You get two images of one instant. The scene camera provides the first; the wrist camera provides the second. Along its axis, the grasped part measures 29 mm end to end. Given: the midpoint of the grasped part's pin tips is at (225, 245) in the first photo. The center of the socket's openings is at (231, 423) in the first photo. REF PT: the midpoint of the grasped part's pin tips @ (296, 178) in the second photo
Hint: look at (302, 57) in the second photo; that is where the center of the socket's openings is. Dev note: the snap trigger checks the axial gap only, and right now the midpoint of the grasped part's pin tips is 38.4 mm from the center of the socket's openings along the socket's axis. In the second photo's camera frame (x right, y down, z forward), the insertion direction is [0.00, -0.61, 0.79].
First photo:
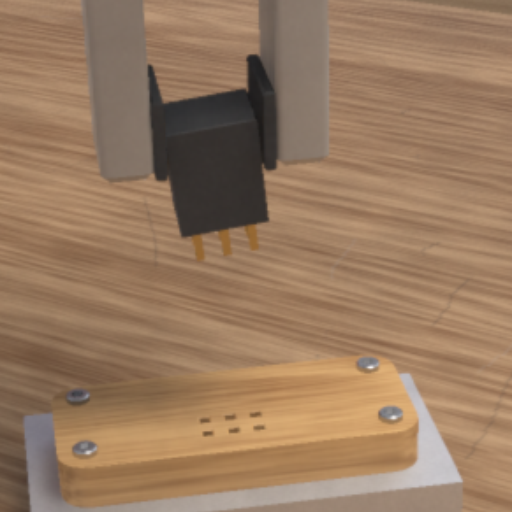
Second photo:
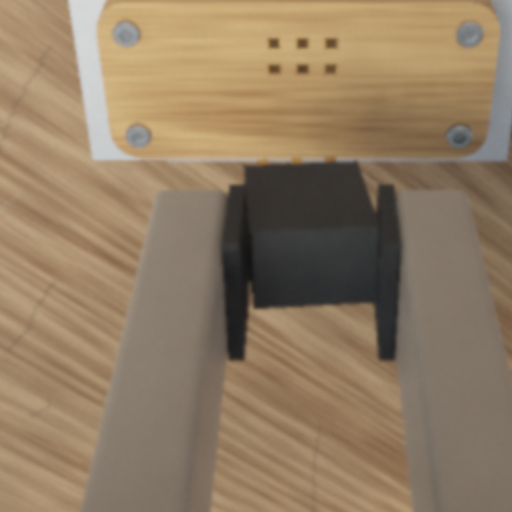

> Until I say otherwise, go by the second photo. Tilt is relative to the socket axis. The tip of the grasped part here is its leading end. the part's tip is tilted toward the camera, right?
no

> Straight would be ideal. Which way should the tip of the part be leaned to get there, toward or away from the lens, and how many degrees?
Toward the lens, 10°

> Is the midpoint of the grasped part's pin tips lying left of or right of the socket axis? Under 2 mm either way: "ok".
ok

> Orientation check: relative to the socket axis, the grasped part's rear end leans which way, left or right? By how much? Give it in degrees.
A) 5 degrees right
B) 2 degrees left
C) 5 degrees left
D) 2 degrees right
A
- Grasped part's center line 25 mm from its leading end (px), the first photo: (208, 131)
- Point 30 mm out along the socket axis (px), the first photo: (224, 287)
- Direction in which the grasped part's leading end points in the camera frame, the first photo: [0.12, 0.75, 0.65]
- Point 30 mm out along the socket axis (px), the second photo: (301, 145)
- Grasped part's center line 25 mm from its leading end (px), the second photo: (312, 253)
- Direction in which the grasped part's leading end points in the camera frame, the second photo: [-0.10, -0.47, 0.88]
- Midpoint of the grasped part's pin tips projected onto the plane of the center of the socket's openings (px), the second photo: (299, 60)
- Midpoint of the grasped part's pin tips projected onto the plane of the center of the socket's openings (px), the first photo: (234, 420)

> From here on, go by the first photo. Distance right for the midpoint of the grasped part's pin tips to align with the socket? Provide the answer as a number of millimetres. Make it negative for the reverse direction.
-0.5

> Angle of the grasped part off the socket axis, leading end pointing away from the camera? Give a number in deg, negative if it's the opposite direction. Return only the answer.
11

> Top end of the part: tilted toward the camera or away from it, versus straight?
Toward
